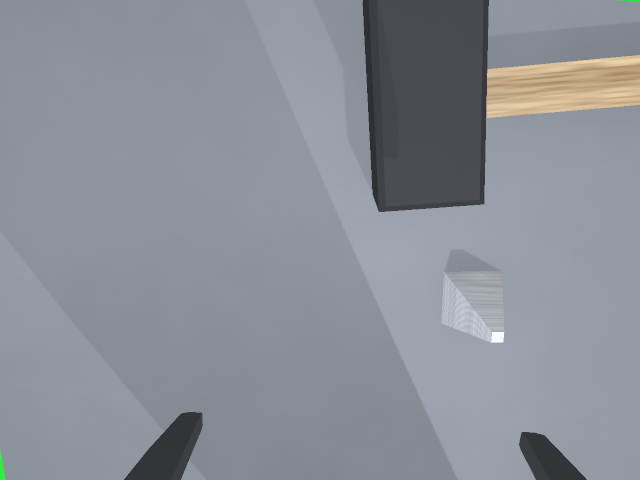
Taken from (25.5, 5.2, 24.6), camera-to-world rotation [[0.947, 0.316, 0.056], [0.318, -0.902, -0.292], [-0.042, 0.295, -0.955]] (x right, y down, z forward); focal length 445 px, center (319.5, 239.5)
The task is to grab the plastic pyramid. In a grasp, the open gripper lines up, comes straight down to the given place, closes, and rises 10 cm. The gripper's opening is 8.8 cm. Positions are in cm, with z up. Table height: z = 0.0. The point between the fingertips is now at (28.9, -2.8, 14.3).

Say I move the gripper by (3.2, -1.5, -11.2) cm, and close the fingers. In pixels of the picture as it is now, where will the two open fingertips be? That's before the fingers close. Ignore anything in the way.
(315, 317) and (481, 326)

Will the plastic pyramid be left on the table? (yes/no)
yes
